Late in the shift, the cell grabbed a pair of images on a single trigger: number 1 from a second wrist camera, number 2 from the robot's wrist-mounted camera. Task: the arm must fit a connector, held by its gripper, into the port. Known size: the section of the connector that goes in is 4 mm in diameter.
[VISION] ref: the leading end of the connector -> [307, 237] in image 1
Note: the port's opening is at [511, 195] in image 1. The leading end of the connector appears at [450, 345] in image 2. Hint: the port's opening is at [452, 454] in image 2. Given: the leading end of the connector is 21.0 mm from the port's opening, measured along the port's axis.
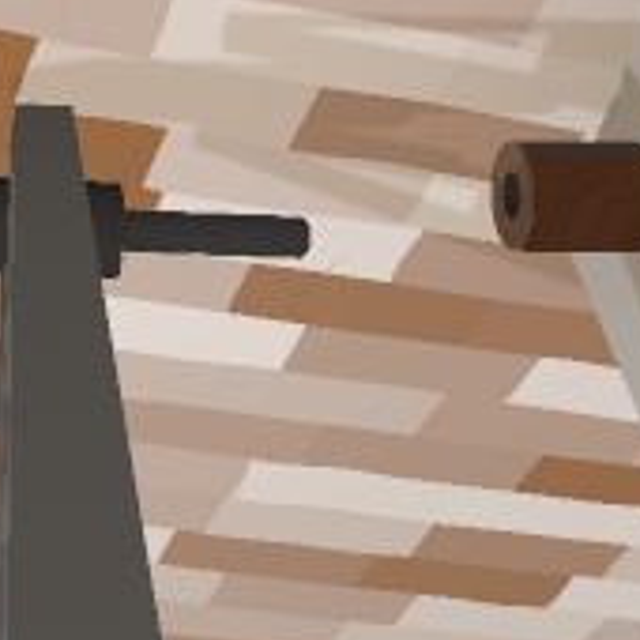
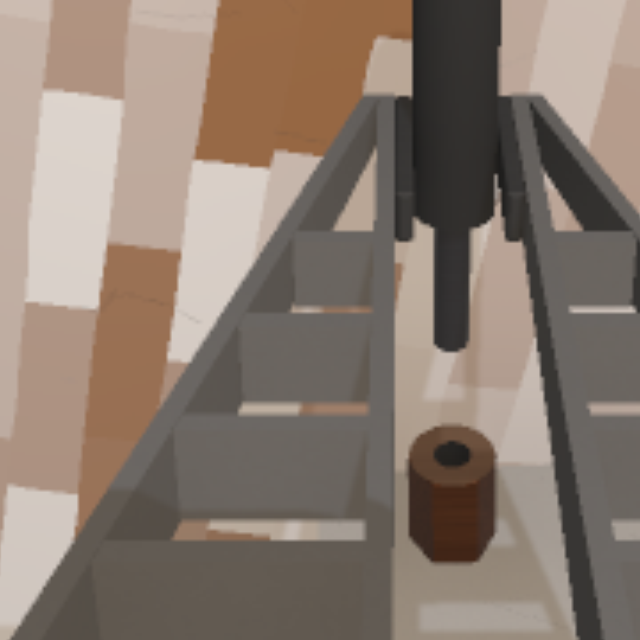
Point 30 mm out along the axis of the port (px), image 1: [206, 193]
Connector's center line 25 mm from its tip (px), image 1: [44, 227]
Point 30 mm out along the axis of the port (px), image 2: [451, 252]
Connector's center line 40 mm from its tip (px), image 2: [456, 22]
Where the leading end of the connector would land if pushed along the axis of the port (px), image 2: [451, 485]
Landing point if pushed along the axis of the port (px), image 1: [526, 239]

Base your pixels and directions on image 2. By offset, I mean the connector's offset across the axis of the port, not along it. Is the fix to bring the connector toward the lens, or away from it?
Away from the lens, 5.2 mm.

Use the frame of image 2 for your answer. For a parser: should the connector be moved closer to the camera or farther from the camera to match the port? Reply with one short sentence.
It should be moved farther from the camera.

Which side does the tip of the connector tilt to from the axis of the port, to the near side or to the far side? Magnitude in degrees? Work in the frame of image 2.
Near side, 2°

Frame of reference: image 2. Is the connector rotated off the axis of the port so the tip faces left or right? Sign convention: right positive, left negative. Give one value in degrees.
-1

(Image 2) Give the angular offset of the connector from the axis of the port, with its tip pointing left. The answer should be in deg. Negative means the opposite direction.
+1

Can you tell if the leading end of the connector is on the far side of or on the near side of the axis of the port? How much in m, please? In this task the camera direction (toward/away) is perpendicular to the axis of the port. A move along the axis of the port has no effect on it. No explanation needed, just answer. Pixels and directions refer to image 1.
Near side, 0.0032 m
